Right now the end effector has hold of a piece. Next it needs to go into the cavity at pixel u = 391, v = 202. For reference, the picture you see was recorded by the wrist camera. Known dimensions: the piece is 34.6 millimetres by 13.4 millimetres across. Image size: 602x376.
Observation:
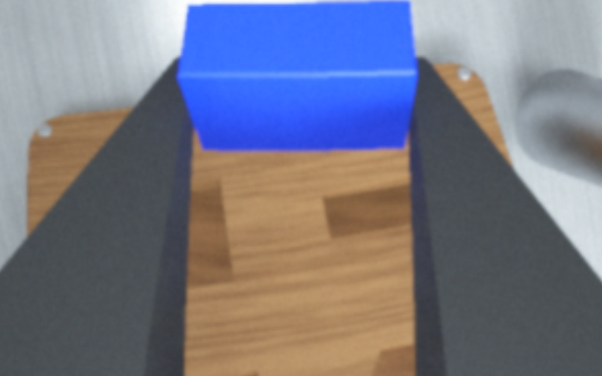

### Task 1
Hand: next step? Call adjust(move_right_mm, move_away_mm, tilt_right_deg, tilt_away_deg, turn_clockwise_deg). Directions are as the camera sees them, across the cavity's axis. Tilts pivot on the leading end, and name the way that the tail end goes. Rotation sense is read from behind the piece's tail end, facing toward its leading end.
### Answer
adjust(20.4, 18.2, 1, 2, -10)

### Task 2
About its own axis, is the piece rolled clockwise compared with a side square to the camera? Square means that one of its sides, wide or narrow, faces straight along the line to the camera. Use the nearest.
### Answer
yes
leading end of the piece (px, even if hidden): (303, 117)
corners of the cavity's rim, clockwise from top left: (320, 190), (448, 167), (461, 214), (330, 239)
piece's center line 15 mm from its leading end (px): (300, 75)
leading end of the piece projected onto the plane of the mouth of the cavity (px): (307, 257)
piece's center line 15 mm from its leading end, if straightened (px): (302, 72)
